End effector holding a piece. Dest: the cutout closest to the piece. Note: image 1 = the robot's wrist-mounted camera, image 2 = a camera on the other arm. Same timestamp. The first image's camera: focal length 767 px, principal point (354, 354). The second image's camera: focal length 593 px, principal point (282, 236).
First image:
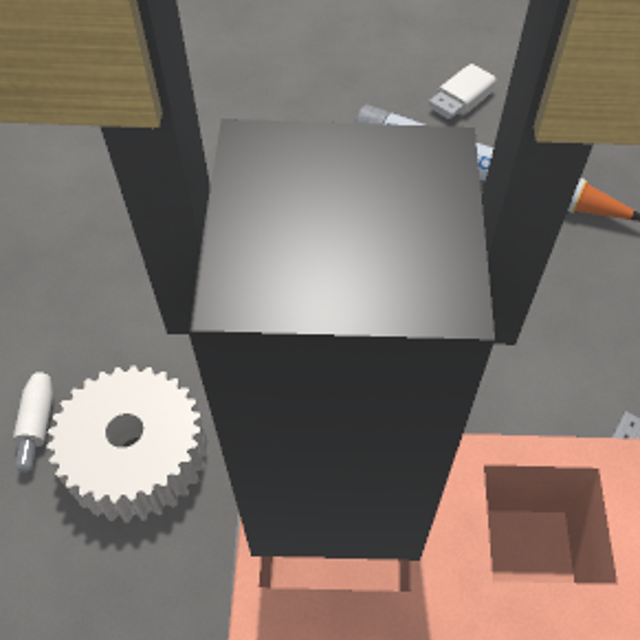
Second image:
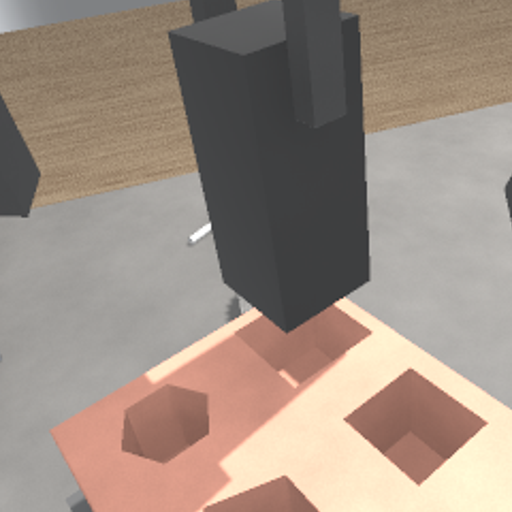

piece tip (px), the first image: (338, 479)
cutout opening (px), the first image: (337, 516)
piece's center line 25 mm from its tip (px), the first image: (339, 434)
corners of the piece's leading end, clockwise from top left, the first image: (264, 406), (416, 410), (420, 560), (251, 556)
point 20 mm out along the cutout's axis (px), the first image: (337, 489)
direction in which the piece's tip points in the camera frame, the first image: [-0.03, 0.53, 0.85]
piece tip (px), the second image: (295, 281)
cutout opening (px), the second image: (302, 332)
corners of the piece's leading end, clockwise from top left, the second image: (223, 282), (302, 238), (370, 280), (286, 334)
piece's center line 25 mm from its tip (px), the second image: (288, 226)
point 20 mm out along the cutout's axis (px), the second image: (297, 294)
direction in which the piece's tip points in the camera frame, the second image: [0.12, 0.82, 0.56]
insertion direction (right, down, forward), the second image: [0.12, 0.82, 0.56]
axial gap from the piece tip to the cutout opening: 27 mm
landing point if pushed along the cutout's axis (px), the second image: (302, 332)
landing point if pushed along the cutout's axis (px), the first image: (337, 516)

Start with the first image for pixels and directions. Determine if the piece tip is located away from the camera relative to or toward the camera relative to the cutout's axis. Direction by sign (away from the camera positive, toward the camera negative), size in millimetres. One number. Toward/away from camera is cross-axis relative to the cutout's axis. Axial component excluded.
0

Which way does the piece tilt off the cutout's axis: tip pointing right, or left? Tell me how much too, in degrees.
0°

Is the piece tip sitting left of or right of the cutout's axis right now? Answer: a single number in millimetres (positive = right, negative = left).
0
